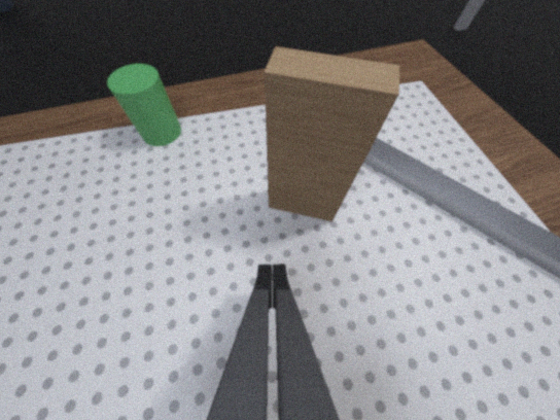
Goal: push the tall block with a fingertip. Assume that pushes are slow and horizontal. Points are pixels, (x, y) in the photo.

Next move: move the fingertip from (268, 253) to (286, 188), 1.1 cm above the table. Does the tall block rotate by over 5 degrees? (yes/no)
yes
